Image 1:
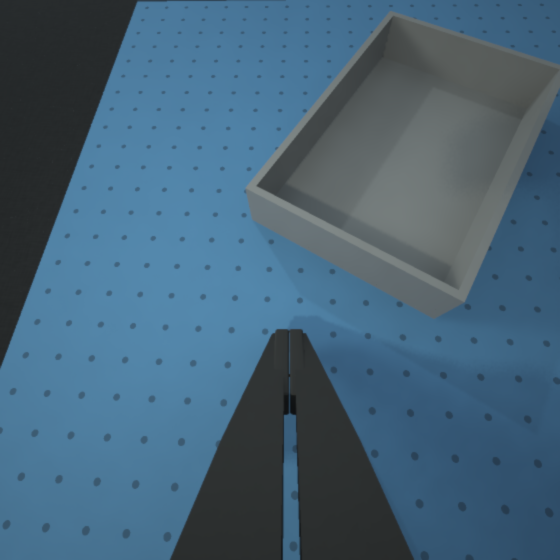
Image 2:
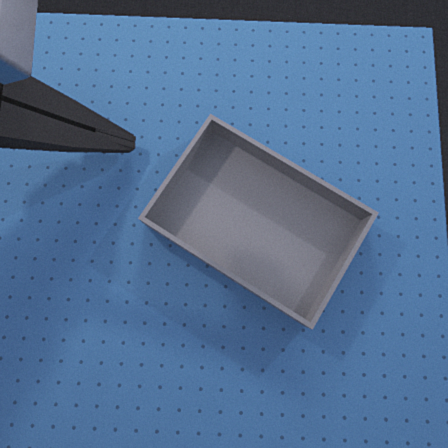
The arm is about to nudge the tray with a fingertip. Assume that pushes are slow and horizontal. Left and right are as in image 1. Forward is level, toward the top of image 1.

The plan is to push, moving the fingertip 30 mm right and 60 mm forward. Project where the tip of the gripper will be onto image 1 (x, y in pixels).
(343, 227)

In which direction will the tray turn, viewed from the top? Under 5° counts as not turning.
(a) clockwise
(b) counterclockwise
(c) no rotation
c

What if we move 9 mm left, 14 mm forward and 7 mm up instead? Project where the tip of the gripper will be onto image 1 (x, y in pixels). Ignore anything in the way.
(270, 305)
